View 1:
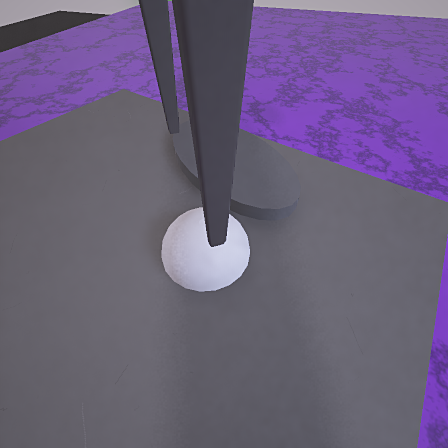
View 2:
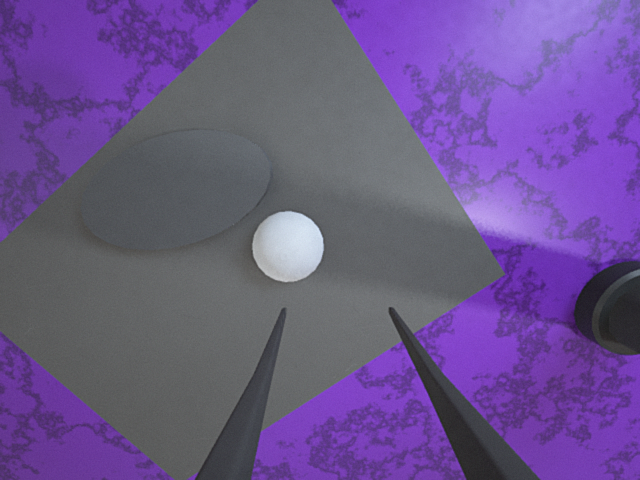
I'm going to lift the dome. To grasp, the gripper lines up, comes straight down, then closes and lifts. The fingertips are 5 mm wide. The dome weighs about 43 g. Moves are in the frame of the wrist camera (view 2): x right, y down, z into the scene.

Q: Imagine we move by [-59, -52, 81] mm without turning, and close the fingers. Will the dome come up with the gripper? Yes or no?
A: No
